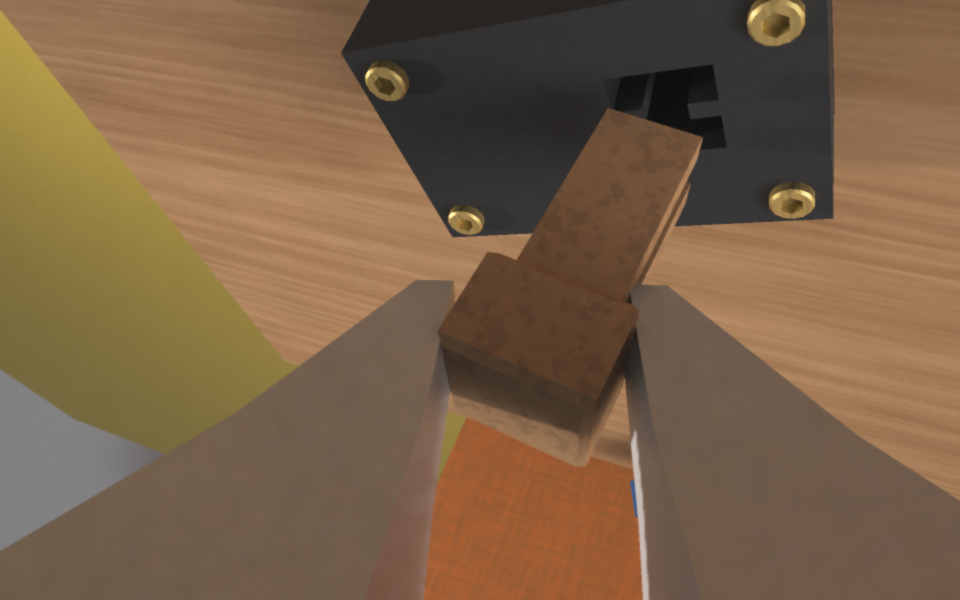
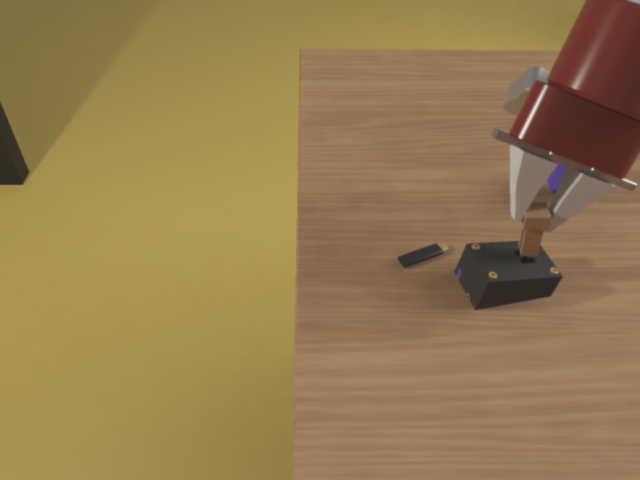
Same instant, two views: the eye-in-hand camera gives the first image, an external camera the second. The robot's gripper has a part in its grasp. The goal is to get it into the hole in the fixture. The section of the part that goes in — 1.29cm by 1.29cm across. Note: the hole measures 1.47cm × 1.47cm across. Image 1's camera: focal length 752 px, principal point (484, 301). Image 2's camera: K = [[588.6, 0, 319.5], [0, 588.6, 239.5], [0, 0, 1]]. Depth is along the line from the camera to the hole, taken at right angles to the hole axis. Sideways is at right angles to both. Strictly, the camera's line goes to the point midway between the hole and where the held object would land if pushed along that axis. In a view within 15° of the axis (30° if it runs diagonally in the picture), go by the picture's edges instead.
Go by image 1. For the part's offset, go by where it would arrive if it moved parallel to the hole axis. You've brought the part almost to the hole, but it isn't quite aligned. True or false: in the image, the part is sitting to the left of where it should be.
True

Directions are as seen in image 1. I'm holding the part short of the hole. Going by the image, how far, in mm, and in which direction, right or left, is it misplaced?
1 mm, left

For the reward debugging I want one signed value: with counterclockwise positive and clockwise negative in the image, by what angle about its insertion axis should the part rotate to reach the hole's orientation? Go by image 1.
19°

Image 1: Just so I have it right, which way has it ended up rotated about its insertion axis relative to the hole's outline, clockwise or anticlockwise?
Clockwise

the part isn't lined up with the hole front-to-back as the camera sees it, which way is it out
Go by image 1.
back, away from the camera

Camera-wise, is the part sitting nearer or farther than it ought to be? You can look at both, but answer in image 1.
farther

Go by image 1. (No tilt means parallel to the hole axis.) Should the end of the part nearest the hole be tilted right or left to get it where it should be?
left

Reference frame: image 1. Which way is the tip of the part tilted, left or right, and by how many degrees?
Right, 13 degrees

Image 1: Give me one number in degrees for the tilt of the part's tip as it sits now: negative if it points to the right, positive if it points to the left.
-13°
